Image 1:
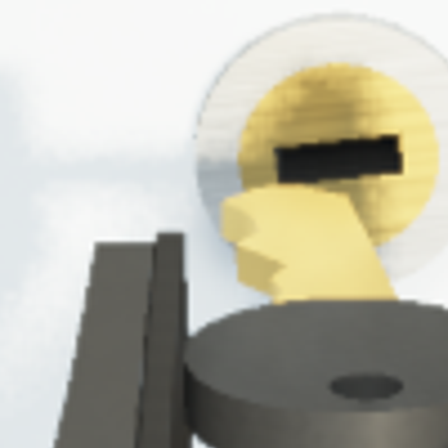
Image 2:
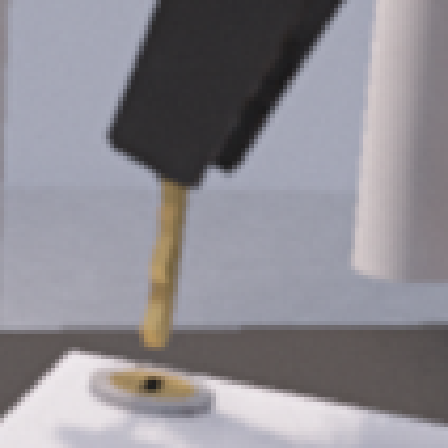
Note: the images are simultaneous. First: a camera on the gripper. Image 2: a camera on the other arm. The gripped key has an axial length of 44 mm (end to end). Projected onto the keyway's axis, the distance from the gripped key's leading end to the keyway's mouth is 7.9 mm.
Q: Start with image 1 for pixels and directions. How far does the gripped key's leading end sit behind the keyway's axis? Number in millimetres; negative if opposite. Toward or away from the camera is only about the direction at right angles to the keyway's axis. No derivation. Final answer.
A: 0.6
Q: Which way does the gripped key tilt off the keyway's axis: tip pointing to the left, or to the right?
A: Left
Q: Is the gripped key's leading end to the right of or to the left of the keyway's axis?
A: Left
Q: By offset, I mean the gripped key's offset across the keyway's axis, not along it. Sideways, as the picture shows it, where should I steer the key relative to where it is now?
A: Further right
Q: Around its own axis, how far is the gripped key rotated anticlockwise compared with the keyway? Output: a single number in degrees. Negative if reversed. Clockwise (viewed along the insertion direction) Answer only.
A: -6.5
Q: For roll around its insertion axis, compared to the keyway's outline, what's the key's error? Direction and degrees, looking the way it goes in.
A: Clockwise 6.5°
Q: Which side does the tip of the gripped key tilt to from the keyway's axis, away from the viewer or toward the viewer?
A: Away
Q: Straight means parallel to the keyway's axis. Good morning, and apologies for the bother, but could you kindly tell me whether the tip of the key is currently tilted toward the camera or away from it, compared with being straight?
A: Away
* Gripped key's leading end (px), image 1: (278, 204)
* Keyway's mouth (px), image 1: (338, 160)
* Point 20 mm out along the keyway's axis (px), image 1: (342, 260)
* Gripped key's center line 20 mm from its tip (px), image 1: (315, 295)
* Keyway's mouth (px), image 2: (152, 384)
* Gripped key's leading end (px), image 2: (154, 345)
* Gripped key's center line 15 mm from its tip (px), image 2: (166, 253)
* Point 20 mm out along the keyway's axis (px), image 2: (170, 267)
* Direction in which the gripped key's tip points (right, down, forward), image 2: [-0.12, 0.99, 0.07]
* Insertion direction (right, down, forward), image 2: [-0.14, 0.97, 0.21]
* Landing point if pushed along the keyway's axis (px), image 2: (147, 391)
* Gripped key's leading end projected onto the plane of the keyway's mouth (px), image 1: (280, 167)
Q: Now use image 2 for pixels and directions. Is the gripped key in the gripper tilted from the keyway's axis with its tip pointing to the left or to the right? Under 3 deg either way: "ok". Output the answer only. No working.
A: ok
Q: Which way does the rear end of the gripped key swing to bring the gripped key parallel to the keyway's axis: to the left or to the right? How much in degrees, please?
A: 1.6 deg right
